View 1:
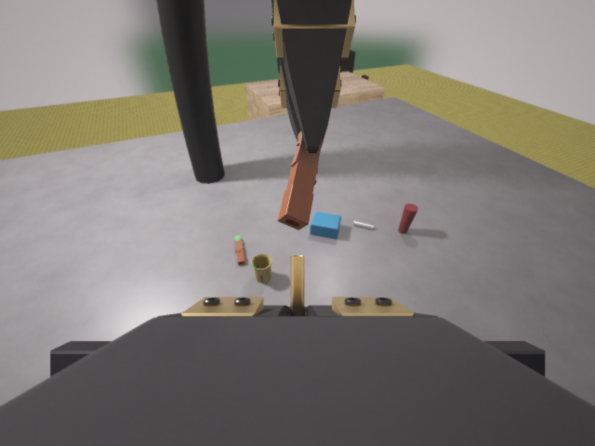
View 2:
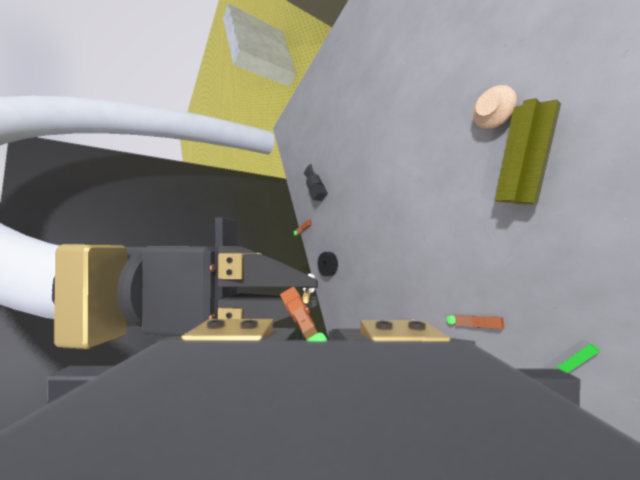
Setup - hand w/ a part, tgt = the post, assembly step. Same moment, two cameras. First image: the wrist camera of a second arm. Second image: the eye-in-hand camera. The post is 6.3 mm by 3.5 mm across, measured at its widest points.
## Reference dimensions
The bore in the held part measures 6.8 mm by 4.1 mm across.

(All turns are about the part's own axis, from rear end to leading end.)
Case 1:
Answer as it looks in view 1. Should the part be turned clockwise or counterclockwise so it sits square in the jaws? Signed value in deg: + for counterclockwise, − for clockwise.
27.5

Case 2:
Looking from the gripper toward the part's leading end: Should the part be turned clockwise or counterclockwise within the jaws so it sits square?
clockwise

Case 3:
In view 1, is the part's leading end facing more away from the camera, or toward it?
toward

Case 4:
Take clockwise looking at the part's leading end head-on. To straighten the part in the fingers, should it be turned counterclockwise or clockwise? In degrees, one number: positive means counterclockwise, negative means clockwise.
27.5
